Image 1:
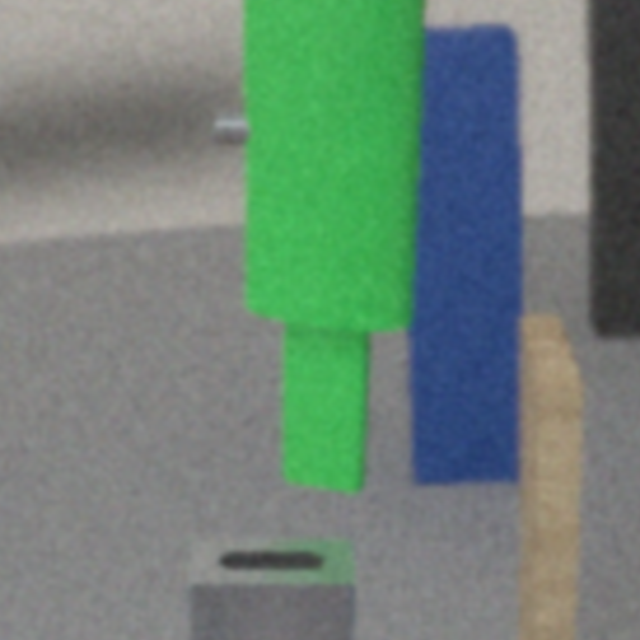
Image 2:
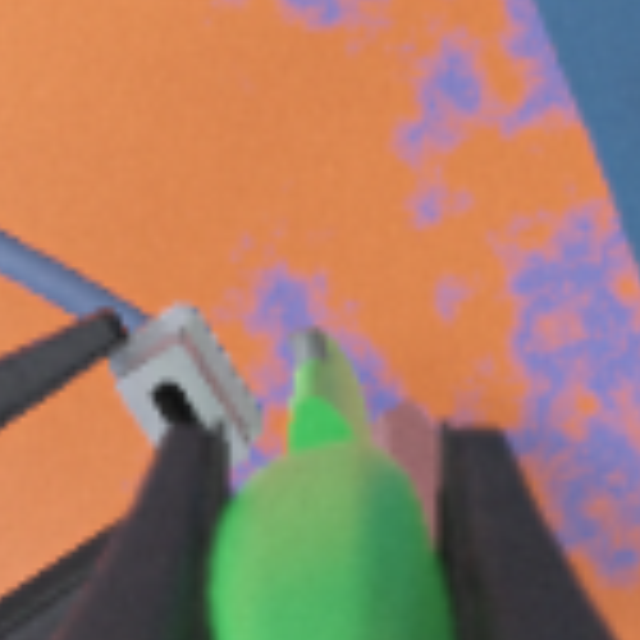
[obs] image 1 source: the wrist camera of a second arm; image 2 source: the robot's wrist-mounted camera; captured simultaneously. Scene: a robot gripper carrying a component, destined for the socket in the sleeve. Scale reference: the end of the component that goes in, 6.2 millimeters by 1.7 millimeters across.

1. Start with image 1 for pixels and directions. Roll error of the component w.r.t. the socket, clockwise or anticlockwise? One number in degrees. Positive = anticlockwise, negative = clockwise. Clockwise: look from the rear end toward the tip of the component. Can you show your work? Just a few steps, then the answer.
Across its tip, its midline runs from [284, 476] to [364, 489]
Matched to the socket, that would run from [282, 482] to [366, 483]
So it's rolled about 17° clockwise
=> -17
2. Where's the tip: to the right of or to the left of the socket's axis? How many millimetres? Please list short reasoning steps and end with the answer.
Tip at [324, 482], socket at [271, 560]
Gap along the axis ≈ 0.3 mm
Pushed straight in, it lands at [324, 486]
Its miss has a component of 51.6 px to the right
Scale that way ≈ 14.32 px/mm
Offset = 51.6 / 14.32 = 3.6 mm
=> 3.6 mm right
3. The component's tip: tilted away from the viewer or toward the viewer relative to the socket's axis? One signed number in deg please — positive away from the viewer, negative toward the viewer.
4
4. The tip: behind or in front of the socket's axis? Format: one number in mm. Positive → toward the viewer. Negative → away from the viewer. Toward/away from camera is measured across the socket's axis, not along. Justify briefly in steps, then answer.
Tip at [324, 482], socket at [271, 560]
Gap along the axis ≈ 0.3 mm
Pushed straight in, it lands at [324, 486]
Its miss has a component of 74.9 px away from the viewer
Scale that way ≈ 6.25 px/mm
Offset = 74.9 / 6.25 = 12.0 mm
=> -12.0
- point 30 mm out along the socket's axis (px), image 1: [271, 103]
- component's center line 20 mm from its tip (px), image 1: [329, 223]
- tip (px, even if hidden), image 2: [333, 379]
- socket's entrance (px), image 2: [183, 419]
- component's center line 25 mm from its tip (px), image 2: [333, 439]
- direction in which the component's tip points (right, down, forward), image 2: [0.01, -0.23, 0.97]
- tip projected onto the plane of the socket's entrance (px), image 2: [333, 378]
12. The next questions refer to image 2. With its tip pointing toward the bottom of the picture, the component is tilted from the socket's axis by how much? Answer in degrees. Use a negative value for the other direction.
-2
